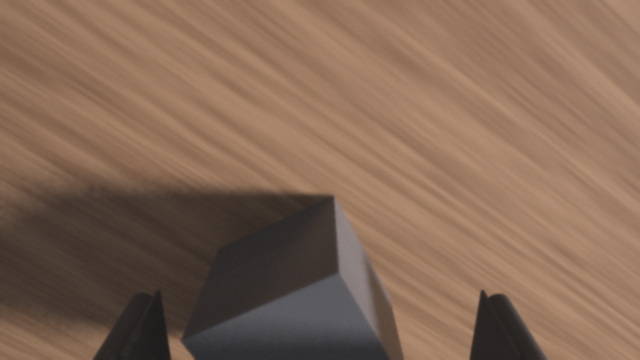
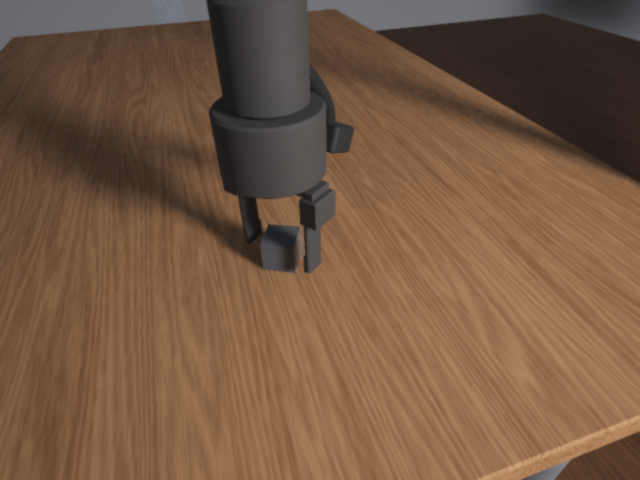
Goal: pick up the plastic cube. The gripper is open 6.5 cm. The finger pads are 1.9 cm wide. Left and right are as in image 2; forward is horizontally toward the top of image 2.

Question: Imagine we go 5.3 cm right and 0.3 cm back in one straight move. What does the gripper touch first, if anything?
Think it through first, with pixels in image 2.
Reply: Path of the gripper's tip: [282, 252] to [340, 253]
Height above the table: 1.5 cm to 1.5 cm
After 1.2 cm, a finger hits the plastic cube at [268, 224].
Answer: The plastic cube
